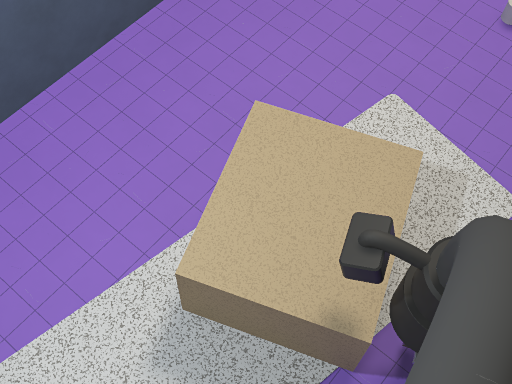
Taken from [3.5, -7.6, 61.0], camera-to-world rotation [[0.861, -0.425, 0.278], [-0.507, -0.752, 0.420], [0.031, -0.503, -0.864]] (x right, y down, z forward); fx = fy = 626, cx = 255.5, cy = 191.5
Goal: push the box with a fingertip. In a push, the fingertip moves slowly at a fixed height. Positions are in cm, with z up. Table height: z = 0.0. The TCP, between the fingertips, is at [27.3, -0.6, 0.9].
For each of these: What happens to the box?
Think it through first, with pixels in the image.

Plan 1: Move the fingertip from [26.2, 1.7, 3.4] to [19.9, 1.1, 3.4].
Center of mass: [302, 231]
Path: [392, 320] to [341, 359]
Looking along the push, its line passes 12.0 cm left of the center of mass.
Pushing on the left turns it clockwise.
Answer: It slides, and turns clockwise by about 10° (seen from above).
